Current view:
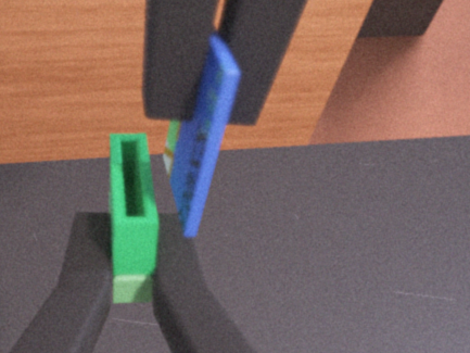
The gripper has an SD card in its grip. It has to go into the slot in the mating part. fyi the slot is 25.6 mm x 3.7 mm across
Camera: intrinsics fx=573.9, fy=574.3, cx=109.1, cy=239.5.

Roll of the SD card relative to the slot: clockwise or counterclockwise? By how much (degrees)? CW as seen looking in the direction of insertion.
4 deg counterclockwise
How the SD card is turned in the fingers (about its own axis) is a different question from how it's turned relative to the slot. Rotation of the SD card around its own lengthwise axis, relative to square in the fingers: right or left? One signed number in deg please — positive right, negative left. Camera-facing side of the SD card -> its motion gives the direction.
4
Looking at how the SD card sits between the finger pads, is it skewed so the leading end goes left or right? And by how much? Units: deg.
0 deg
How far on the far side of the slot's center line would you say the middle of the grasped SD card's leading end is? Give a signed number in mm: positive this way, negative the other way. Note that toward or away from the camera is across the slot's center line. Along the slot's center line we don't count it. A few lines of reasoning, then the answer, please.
Leading end at (178, 194), slot at (131, 174)
Gap along the axis ≈ 0.4 mm
Pushed straight in, it lands at (177, 195)
Its miss has a component of 18.3 px closer to the camera
Scale that way ≈ 3.1 px/mm
Offset = 18.3 / 3.1 = 5.9 mm
Answer: -5.9
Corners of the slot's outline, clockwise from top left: (120, 139), (136, 138), (145, 215), (125, 215)
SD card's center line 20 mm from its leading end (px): (198, 102)
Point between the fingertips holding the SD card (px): (197, 107)
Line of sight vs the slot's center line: 53 deg
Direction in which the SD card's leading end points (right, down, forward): [-0.09, 0.72, 0.69]
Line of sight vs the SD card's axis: 52 deg
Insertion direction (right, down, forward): [-0.01, 0.73, 0.69]
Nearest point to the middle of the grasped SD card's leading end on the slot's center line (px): (131, 172)
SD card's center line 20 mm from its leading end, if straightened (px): (188, 102)
